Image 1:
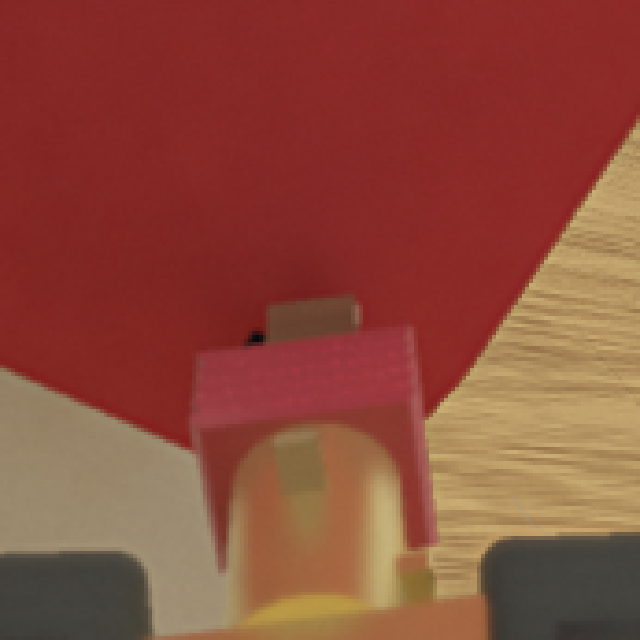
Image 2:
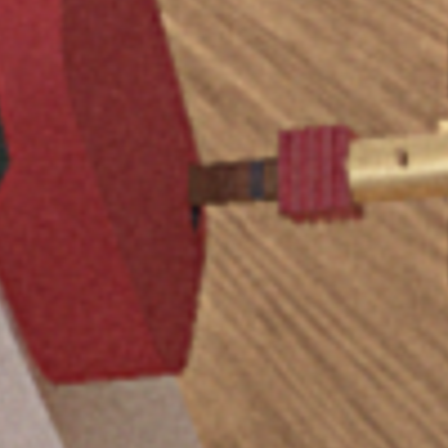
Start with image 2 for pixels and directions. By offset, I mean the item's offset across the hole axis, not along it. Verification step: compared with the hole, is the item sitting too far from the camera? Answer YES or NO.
NO
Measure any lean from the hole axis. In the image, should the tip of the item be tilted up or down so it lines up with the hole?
down
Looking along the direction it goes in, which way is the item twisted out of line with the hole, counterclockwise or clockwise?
It's twisted 38° counterclockwise out of line.
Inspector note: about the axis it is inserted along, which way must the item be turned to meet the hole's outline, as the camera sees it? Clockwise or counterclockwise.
clockwise
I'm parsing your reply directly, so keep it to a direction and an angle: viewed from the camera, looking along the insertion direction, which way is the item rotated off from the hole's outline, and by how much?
counterclockwise 38°
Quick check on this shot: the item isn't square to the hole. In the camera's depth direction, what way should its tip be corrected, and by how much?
Toward the camera, 9°
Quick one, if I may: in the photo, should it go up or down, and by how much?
Down, 3.4 mm
